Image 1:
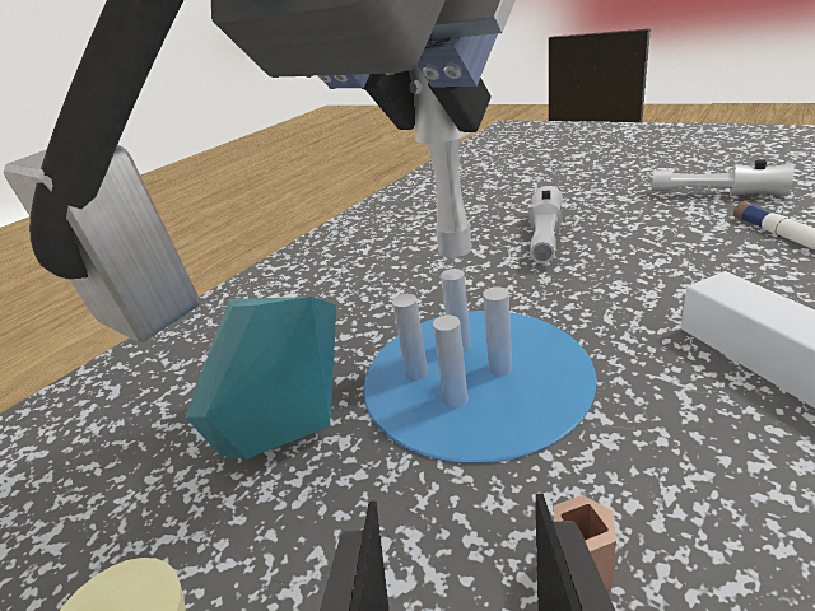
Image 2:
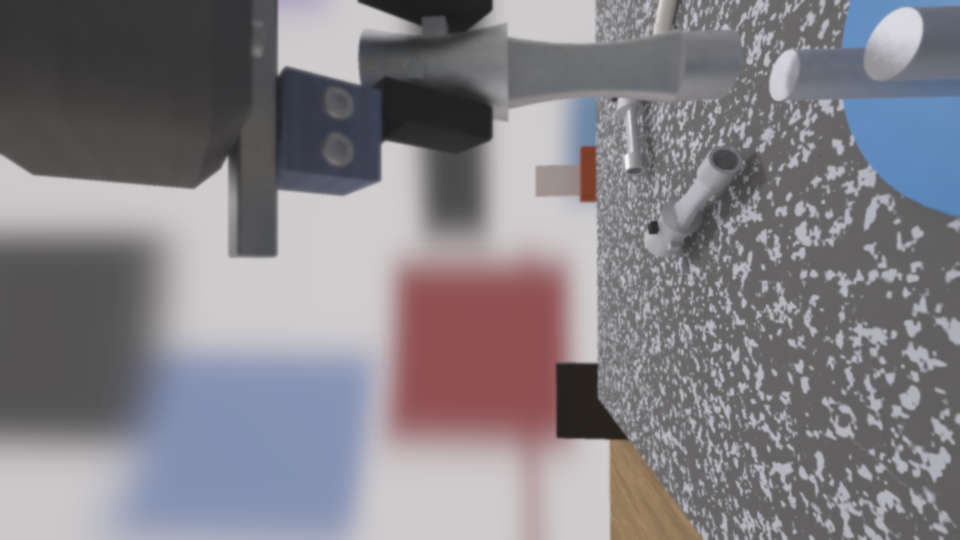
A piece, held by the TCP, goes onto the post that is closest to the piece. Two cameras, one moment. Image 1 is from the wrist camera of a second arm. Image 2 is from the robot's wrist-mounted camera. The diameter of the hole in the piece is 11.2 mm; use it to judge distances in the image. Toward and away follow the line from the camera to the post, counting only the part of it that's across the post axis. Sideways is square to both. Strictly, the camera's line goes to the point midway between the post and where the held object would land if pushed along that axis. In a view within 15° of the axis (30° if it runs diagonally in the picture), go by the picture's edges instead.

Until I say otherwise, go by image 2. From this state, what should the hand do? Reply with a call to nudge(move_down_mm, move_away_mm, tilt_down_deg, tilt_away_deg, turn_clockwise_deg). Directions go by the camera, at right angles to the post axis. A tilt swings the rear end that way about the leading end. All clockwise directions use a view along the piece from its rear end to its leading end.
nudge(2.5, -1.3, -1, 0, 0)
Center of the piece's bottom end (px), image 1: (455, 250)
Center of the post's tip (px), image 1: (452, 274)
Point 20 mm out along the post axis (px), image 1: (448, 235)
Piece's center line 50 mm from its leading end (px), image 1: (442, 137)
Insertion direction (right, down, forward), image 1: [0.14, 0.84, 0.52]
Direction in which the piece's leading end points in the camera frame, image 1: [0.15, 0.85, 0.51]
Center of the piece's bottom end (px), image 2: (725, 65)
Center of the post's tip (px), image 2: (783, 75)
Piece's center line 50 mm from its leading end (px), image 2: (512, 74)
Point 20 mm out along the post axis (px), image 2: (695, 78)
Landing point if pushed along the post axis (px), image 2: (783, 63)
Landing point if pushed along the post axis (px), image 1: (457, 275)
